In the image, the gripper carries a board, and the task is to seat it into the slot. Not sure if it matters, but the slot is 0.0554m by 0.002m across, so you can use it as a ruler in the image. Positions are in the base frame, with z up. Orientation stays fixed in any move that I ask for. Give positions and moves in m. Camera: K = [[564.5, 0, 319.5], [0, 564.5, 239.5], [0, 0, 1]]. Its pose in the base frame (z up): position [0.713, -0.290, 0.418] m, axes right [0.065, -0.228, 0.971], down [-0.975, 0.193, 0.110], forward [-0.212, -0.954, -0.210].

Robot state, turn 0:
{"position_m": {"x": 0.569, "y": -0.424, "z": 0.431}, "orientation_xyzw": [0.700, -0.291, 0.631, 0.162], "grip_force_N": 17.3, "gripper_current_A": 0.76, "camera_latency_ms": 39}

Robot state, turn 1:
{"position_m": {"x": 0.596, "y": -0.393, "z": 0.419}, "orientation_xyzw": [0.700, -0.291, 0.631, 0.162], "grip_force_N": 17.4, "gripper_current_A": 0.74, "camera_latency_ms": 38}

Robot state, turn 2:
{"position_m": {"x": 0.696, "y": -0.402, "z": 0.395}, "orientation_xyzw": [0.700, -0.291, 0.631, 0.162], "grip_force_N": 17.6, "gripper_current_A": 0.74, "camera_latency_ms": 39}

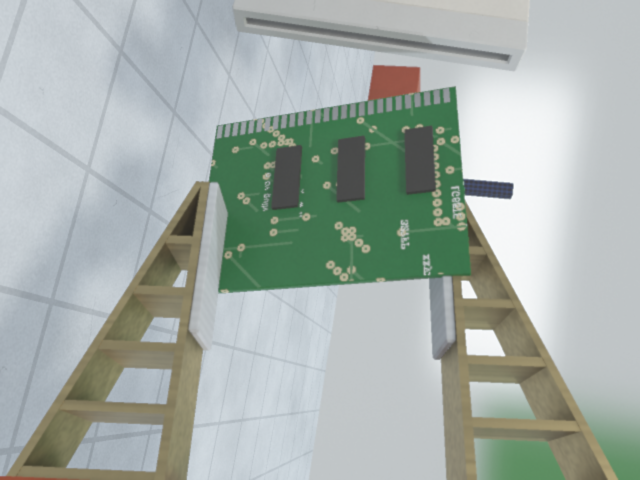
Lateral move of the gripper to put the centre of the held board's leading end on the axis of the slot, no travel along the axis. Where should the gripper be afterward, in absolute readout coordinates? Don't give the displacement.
{"x": 0.702, "y": -0.393, "z": 0.404}
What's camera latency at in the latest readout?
39 ms
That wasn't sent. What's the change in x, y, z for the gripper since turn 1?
{"x": 0.100, "y": -0.009, "z": -0.024}
